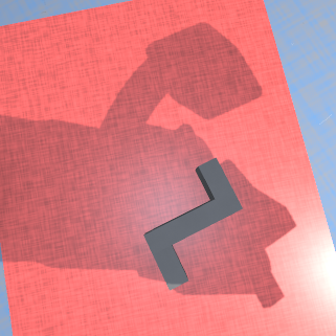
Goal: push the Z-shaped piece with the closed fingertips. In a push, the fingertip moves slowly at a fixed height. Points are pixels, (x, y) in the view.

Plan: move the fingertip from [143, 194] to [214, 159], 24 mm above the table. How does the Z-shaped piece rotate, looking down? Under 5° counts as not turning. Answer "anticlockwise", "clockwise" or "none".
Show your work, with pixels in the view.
In the view, it goes mostly right.
The center of mass is at [192, 221].
The push's line passes above the center of mass.
Pushing right, above the center of mass, turns it clockwise.
Answer: clockwise
